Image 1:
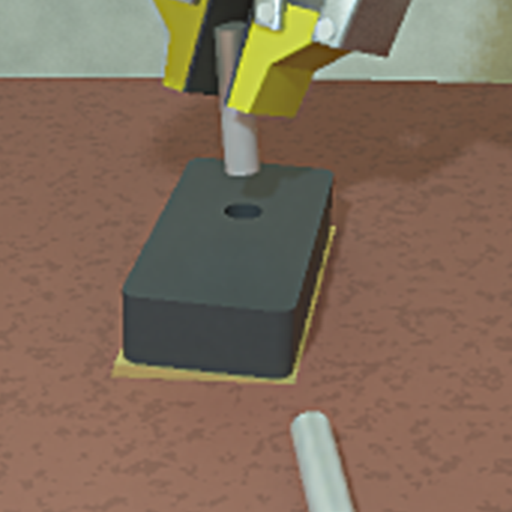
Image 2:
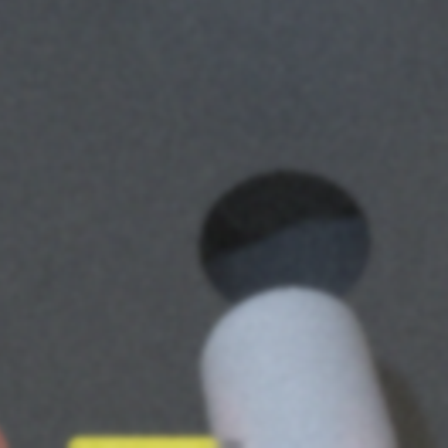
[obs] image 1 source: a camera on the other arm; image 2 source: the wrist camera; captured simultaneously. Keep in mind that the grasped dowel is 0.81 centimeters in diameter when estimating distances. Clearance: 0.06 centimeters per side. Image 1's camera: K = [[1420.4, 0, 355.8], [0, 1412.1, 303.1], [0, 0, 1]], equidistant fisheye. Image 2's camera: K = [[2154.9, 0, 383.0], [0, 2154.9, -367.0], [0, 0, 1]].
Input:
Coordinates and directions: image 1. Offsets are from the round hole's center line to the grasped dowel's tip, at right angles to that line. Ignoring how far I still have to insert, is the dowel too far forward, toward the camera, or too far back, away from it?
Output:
It's too far forward.

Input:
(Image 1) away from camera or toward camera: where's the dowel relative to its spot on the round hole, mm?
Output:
toward camera, 1.2 mm

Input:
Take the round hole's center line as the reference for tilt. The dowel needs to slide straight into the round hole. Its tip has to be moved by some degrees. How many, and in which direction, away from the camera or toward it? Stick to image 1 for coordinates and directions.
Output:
4 degrees, away from the camera.

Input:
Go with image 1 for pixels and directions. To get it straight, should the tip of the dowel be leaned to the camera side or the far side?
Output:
Lean it 4° to the far side.

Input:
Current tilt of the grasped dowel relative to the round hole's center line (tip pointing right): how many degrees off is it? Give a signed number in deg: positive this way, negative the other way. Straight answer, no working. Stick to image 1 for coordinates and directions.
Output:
6
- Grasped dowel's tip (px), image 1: [242, 169]
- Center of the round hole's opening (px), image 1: [243, 211]
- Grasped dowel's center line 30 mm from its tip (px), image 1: [233, 48]
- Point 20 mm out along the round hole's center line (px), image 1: [245, 135]
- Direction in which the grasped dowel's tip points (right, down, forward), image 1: [0.05, 0.91, 0.42]
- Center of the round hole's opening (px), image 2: [285, 245]
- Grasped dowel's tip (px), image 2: [284, 360]
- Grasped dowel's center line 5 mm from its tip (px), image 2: [300, 427]
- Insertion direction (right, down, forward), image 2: [-0.07, -0.31, 0.95]
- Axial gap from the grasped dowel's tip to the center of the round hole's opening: 0.0116 m
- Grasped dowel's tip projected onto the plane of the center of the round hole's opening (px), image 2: [279, 224]
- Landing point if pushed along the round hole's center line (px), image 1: [241, 213]
